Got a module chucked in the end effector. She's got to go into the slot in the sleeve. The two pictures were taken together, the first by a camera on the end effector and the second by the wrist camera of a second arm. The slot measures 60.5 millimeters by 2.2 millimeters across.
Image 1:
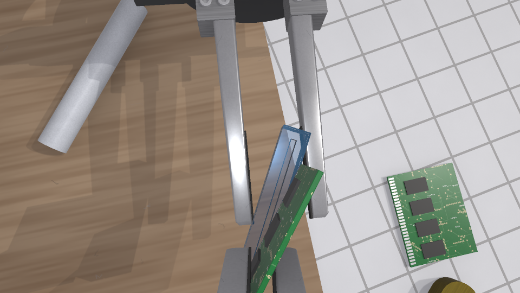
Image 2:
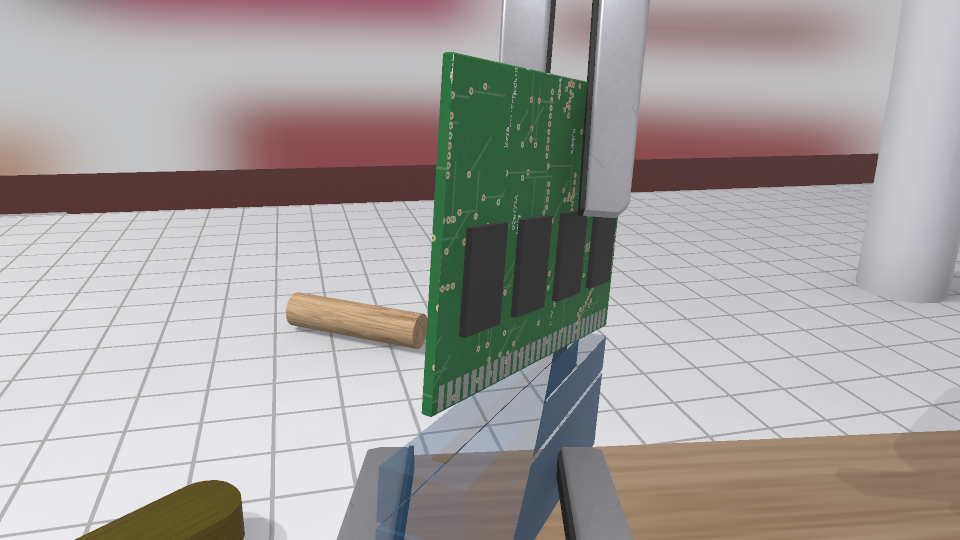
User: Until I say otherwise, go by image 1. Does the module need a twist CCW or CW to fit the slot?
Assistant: It needs a 9° twist CCW.

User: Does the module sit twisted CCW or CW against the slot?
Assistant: It sits twisted 9° CW.

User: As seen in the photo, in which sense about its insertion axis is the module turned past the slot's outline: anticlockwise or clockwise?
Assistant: clockwise

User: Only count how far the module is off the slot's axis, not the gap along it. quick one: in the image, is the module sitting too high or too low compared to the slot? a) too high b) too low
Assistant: b

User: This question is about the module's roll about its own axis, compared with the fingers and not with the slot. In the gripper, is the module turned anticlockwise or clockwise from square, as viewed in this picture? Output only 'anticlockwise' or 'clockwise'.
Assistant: clockwise

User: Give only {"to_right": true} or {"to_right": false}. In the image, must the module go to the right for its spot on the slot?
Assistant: {"to_right": true}
